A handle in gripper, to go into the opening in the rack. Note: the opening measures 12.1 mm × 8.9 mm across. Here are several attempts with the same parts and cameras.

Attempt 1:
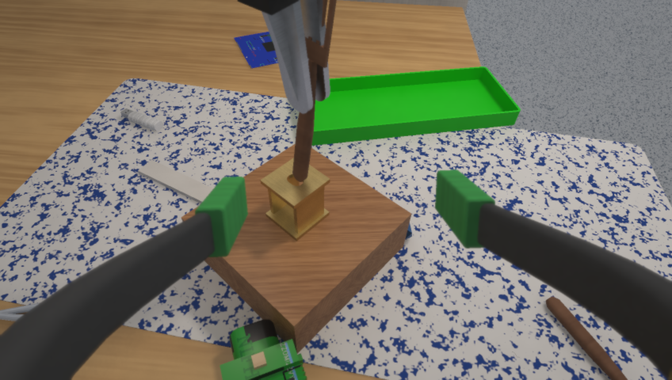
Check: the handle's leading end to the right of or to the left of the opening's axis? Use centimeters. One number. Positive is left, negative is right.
-0.29
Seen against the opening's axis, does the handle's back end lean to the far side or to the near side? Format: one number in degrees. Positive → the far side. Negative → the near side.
2
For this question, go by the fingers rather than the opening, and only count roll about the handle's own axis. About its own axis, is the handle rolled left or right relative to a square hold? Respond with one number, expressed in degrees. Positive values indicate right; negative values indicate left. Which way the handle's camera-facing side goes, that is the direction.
-1
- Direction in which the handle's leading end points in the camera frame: [-0.14, 0.70, 0.70]

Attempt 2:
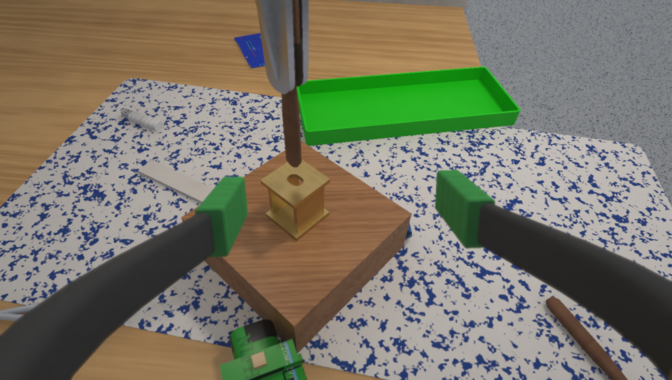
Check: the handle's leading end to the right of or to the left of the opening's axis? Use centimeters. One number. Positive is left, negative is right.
0.00
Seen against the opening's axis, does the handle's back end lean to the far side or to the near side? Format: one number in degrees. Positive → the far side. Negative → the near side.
0
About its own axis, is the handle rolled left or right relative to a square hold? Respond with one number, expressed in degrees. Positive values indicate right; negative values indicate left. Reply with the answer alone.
0
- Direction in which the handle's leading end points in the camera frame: [-0.02, 0.68, 0.73]

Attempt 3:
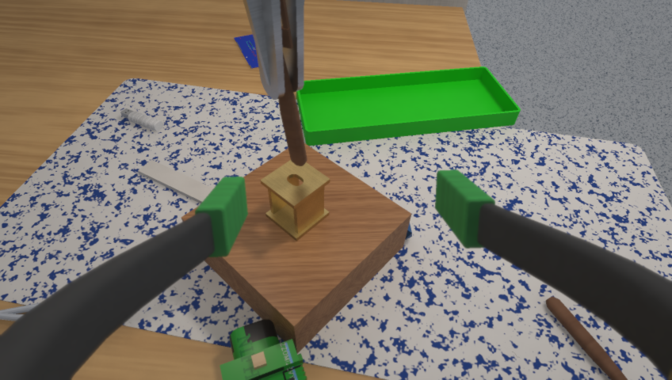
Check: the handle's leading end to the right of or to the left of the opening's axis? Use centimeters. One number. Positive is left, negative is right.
-0.36
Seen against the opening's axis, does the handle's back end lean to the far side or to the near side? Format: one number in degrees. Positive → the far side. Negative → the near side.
-3
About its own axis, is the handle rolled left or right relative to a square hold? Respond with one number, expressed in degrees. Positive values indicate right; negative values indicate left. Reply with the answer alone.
27
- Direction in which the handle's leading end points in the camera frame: [0.07, 0.63, 0.77]

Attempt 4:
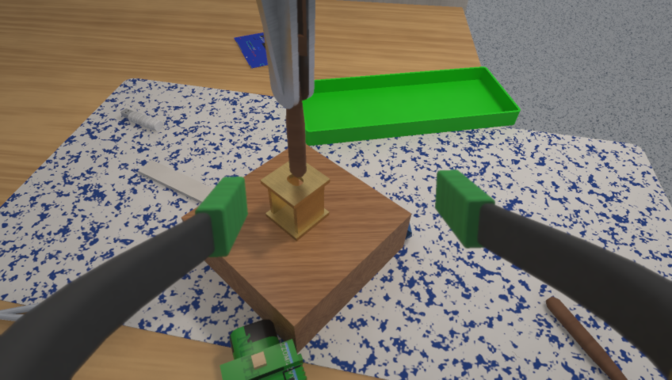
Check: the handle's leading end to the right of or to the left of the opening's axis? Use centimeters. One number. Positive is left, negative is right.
-0.23
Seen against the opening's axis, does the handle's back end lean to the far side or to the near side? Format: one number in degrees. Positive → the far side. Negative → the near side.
0
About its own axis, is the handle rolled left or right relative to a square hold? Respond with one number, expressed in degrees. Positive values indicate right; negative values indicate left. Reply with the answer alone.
32
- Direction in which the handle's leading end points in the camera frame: [-0.02, 0.68, 0.73]

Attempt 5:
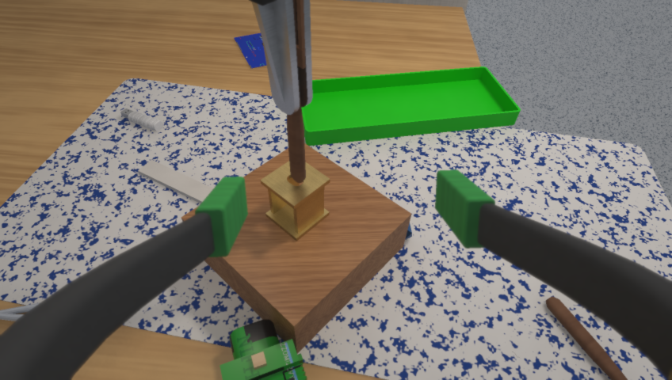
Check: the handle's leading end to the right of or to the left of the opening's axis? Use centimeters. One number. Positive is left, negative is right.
-0.21
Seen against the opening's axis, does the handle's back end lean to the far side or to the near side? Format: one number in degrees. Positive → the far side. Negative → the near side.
0
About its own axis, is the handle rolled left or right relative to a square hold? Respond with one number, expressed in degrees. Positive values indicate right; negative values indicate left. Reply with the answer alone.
0
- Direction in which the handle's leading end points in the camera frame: [-0.02, 0.68, 0.73]

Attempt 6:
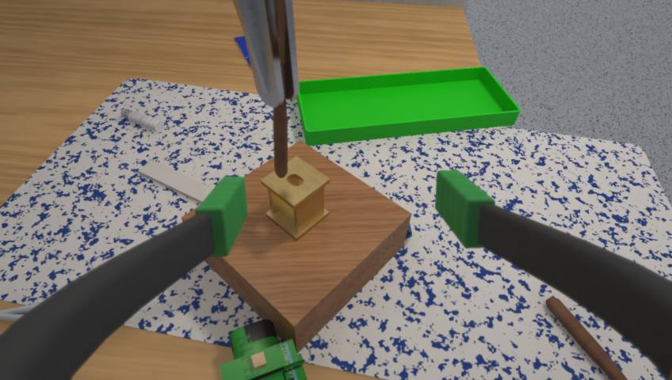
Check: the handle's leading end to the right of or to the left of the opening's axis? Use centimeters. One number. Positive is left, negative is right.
0.89
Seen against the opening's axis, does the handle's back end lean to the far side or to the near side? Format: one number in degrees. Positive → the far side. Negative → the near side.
-2
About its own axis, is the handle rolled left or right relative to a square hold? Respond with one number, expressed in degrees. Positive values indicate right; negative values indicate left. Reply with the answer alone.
-32
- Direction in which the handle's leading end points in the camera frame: [-0.09, 0.66, 0.75]

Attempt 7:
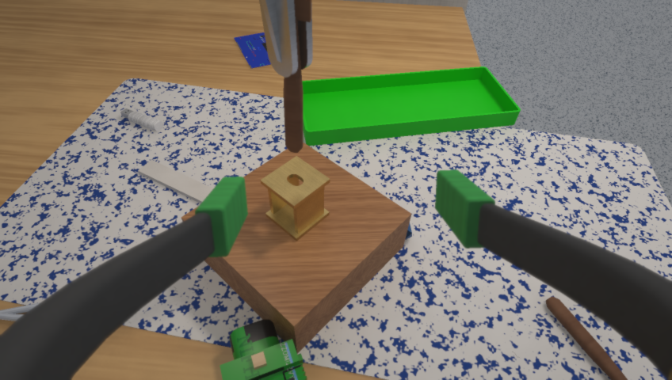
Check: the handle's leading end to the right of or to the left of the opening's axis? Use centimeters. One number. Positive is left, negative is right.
-0.07
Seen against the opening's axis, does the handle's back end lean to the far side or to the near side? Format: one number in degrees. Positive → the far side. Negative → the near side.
-2
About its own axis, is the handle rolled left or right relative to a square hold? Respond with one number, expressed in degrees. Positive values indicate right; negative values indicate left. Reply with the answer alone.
28
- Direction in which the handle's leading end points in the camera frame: [-0.06, 0.65, 0.76]

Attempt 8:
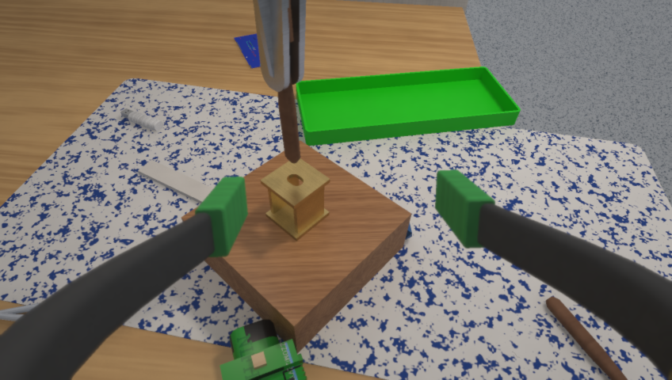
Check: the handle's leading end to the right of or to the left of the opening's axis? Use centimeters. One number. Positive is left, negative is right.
0.04
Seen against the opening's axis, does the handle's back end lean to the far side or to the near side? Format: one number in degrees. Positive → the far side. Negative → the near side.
-2
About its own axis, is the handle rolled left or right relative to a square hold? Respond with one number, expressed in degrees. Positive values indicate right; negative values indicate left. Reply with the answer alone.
0
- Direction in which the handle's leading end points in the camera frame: [0.01, 0.66, 0.75]
